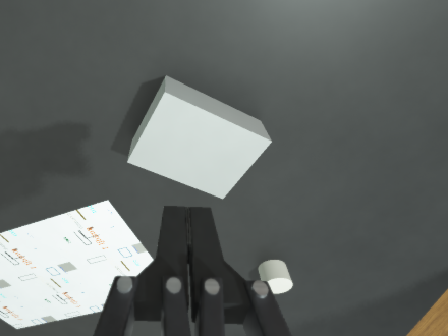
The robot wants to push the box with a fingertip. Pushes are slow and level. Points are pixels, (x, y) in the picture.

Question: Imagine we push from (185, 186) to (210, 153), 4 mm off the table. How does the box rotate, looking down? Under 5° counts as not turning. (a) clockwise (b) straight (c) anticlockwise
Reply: c
